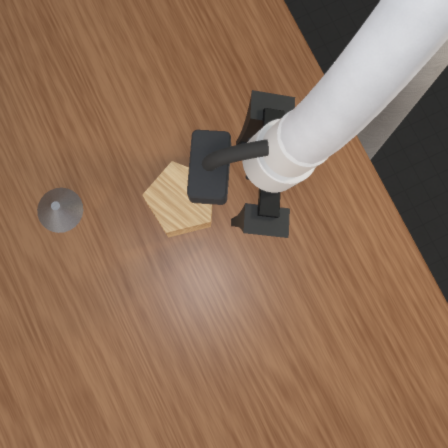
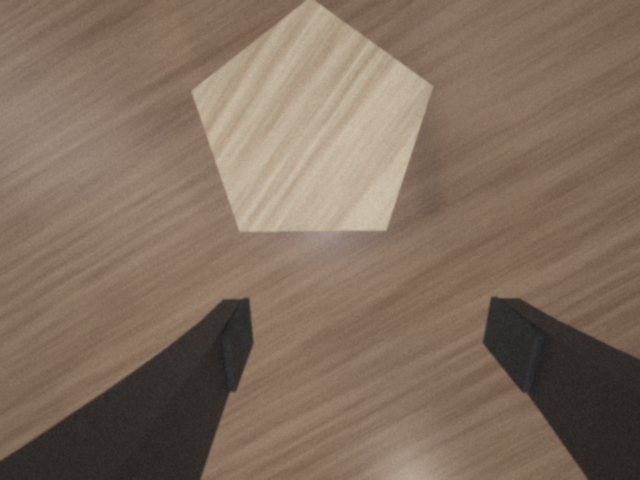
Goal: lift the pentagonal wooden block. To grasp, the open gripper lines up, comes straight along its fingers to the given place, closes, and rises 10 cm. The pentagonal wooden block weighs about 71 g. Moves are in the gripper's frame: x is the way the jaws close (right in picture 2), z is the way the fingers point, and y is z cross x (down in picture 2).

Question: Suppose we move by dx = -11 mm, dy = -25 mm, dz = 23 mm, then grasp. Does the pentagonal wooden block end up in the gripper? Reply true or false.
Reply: true
